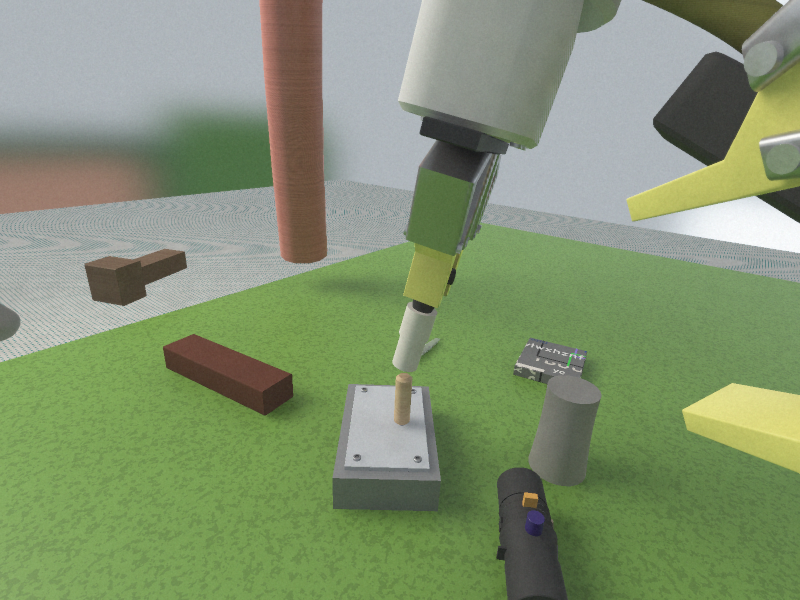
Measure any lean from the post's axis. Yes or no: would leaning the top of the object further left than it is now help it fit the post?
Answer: yes

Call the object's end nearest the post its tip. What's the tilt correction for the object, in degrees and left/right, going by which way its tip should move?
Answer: 12° right

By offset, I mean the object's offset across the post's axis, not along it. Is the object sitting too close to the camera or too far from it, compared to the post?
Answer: Too far
